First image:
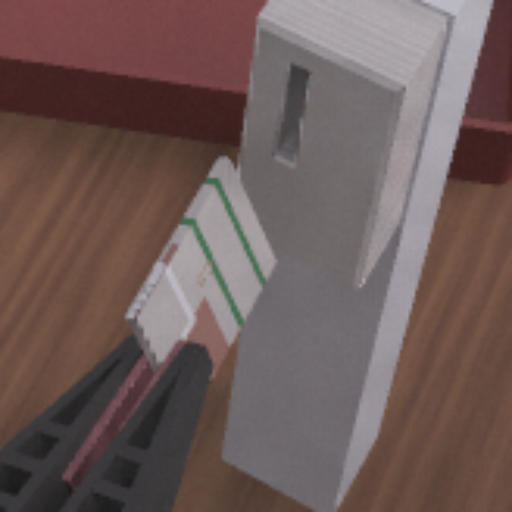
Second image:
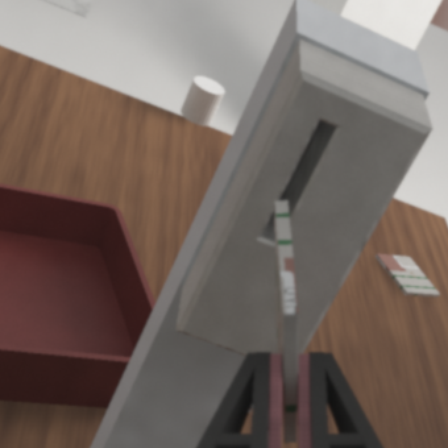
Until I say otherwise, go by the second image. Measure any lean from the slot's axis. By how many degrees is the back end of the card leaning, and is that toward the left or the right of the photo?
2.8°, toward the right.
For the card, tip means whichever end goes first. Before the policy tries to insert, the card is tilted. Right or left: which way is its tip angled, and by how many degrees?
Left, 2.8 degrees
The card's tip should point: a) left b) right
b
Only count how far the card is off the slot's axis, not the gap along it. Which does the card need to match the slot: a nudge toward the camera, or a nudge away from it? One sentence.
It needs a nudge toward the camera.
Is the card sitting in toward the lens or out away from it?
out
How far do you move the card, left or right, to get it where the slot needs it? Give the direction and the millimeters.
2.8 mm right
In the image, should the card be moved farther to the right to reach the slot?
Yes
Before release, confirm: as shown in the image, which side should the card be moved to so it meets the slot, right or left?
Right
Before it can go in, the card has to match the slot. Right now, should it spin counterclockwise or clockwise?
clockwise
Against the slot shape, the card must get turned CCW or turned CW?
CW
